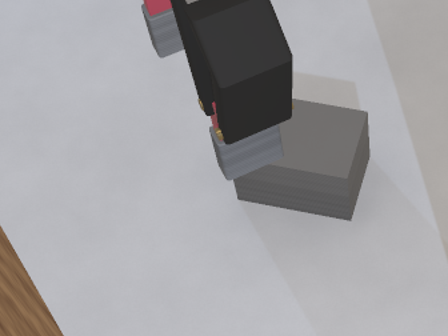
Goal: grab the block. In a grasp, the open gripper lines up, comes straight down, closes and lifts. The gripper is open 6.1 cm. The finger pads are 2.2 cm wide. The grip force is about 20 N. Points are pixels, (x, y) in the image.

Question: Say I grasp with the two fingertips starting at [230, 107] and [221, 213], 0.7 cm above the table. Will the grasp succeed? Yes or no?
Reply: No
